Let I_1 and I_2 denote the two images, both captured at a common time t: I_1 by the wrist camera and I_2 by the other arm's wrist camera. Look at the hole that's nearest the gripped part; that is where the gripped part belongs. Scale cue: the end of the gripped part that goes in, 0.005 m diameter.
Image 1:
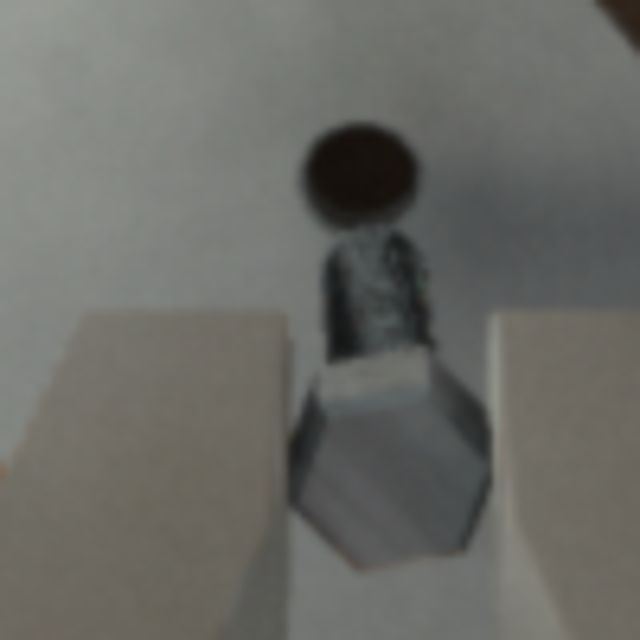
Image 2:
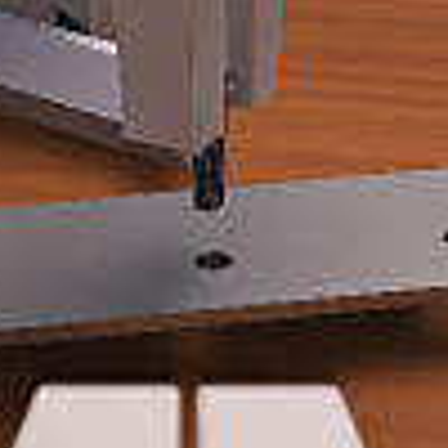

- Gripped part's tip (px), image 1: [374, 271]
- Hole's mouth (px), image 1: [361, 181]
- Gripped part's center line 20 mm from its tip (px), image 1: [393, 476]
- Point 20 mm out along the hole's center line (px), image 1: [357, 367]
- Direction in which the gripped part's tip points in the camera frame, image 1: [-0.05, -0.30, 0.95]
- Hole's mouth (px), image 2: [213, 259]
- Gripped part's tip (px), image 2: [208, 204]
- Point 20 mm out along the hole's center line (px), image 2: [214, 136]
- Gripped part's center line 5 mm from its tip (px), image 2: [208, 174]
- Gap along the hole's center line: 9.2 mm
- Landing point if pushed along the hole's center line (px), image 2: [208, 260]
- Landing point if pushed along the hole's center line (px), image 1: [374, 191]
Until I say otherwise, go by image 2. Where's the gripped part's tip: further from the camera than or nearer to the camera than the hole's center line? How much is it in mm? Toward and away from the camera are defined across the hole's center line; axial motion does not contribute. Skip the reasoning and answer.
Nearer, 0.3 mm
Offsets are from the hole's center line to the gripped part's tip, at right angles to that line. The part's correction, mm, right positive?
0.7 mm
